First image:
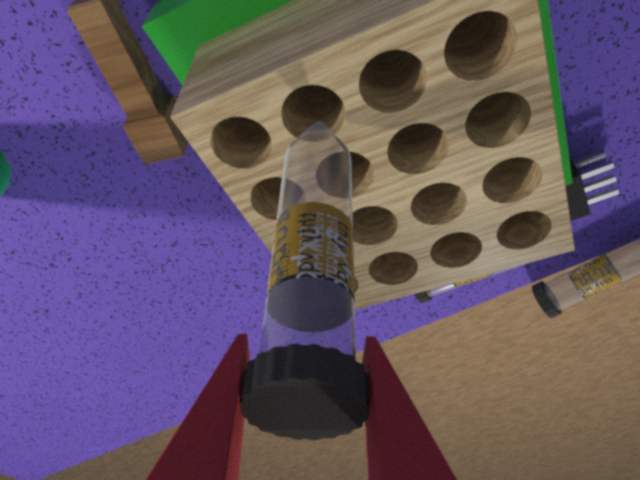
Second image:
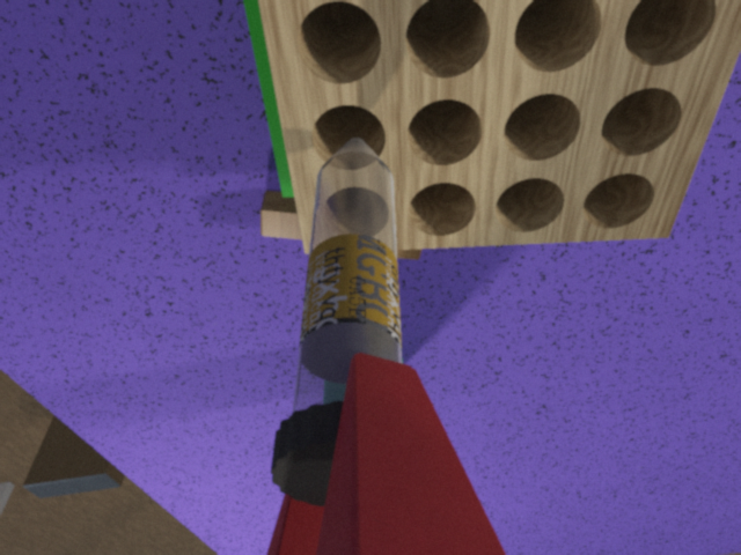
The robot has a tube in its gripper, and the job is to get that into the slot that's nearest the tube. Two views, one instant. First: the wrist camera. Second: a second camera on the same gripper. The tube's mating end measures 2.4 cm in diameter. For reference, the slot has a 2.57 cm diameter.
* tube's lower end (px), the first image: (319, 128)
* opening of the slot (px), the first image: (313, 114)
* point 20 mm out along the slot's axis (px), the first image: (312, 142)
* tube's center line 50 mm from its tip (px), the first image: (315, 214)
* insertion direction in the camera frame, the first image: [0.00, -0.70, 0.72]
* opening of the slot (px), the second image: (348, 139)
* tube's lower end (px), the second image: (356, 145)
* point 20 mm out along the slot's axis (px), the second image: (346, 171)
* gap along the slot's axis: 6.8 mm
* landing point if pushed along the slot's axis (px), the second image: (356, 134)
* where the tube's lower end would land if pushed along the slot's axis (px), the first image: (319, 119)
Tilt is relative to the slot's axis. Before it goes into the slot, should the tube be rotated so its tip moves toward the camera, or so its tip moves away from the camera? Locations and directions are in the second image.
It should be rotated so its tip moves away from the camera.
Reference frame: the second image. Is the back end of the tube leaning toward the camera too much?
No
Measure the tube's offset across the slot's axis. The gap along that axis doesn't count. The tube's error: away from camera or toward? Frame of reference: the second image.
Toward the camera.
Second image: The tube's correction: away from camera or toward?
Away from the camera.
